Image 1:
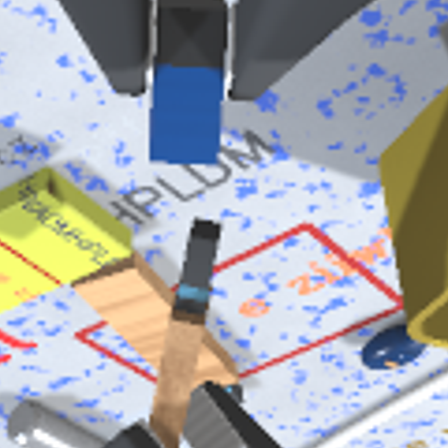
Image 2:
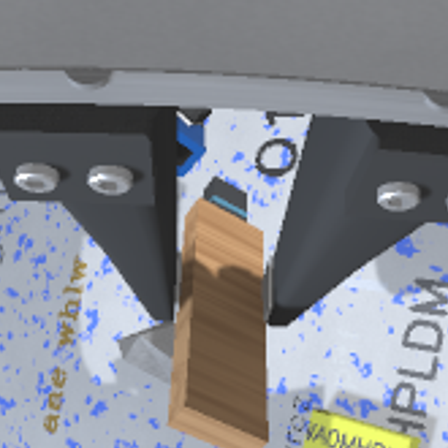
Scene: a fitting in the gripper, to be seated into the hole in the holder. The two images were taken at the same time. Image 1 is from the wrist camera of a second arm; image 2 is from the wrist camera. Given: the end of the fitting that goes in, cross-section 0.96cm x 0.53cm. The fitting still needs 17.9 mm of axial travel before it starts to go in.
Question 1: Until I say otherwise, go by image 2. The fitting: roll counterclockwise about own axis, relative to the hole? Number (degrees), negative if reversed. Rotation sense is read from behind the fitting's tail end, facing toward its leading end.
8
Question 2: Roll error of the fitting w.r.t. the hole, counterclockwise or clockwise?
counterclockwise
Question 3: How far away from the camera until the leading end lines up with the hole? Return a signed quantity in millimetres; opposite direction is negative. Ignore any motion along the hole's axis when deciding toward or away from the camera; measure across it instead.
-4.0
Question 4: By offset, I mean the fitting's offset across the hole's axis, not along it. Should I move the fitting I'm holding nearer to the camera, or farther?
I should move it nearer.
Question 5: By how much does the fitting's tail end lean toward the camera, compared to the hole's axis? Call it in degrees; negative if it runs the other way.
-6
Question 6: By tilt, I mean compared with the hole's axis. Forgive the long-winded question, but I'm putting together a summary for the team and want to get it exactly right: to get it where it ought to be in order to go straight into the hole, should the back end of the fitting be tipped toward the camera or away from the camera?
Toward
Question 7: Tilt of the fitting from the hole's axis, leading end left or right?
right
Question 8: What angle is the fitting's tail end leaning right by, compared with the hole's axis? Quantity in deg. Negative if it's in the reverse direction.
-4
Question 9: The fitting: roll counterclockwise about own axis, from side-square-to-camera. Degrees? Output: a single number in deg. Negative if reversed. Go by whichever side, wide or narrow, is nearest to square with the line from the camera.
-31
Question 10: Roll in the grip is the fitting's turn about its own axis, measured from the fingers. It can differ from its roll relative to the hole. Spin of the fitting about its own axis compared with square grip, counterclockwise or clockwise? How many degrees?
clockwise, 29 degrees
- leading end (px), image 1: (206, 229)
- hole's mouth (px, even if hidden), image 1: (182, 149)
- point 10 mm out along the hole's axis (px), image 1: (178, 209)
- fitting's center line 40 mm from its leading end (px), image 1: (166, 424)
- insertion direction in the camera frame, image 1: [0.07, -0.95, -0.31]
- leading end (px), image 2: (225, 190)
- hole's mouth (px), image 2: (172, 149)
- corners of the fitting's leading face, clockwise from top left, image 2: (215, 175), (245, 192), (234, 205), (204, 189)
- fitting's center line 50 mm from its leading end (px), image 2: (221, 324)
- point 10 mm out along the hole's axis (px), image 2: (172, 165)
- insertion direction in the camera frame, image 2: [-0.05, -0.64, 0.77]
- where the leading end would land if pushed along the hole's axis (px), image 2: (221, 160)
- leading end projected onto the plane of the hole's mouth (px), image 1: (213, 129)
